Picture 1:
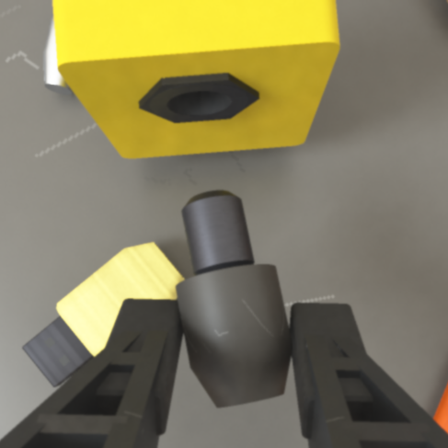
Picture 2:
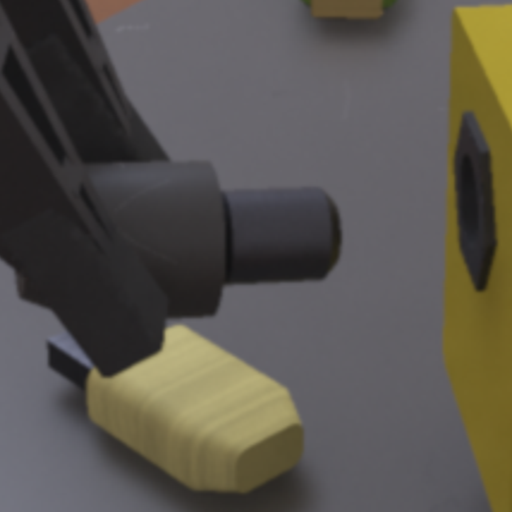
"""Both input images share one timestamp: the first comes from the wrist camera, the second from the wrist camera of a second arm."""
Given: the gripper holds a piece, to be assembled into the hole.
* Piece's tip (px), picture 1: [209, 197]
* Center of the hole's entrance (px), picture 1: [199, 103]
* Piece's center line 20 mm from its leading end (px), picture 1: [232, 312]
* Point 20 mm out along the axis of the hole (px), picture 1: [208, 221]
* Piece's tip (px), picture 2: [333, 233]
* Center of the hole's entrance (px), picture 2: [469, 201]
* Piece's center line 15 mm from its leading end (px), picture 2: [199, 238]
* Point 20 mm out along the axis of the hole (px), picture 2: [291, 213]
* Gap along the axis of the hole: 15.5 mm
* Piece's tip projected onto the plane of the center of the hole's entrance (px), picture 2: [469, 223]
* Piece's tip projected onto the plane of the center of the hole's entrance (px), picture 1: [203, 109]
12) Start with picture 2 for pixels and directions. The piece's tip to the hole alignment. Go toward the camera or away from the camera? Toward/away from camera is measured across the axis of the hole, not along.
Toward
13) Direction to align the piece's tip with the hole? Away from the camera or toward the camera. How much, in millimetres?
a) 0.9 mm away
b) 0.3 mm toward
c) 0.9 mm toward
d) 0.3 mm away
c
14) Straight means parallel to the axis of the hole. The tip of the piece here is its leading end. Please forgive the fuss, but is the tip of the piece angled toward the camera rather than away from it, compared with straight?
No
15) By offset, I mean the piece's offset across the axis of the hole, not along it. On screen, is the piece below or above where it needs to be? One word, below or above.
below
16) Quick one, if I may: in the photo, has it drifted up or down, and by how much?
Down, 2.5 mm
